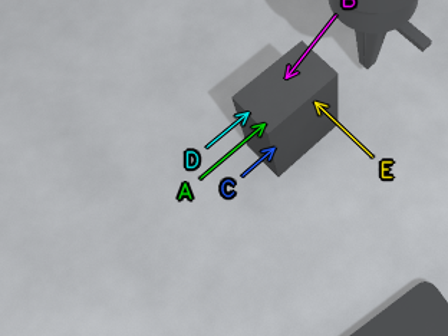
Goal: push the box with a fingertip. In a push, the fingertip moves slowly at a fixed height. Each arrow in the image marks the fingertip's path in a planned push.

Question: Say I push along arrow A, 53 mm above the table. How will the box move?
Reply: It slides along with almost no turn.
